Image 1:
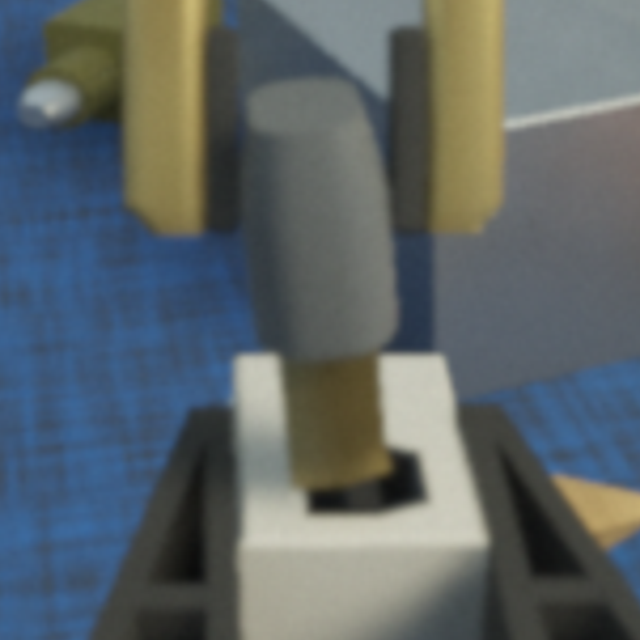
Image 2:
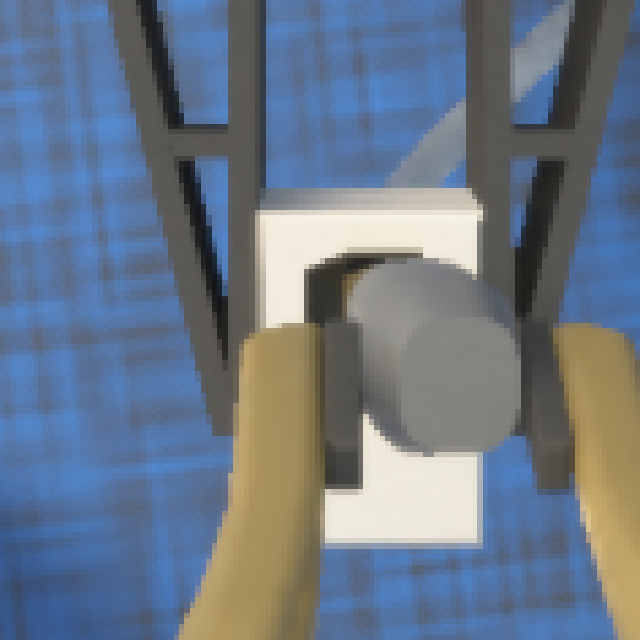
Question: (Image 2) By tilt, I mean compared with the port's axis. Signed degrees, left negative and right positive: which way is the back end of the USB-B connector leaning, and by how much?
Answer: +6°
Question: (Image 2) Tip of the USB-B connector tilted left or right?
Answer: Left
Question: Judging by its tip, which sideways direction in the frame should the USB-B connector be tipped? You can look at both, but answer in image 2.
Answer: Right
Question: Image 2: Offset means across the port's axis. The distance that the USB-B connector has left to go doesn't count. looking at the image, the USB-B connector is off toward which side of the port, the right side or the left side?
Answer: the right side
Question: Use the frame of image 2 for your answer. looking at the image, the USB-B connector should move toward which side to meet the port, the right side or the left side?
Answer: the left side
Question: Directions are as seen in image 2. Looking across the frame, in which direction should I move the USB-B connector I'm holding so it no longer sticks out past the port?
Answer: To the left.
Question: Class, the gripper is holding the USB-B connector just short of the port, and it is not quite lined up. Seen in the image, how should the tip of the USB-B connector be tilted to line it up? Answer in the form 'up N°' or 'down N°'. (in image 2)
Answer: up 3°
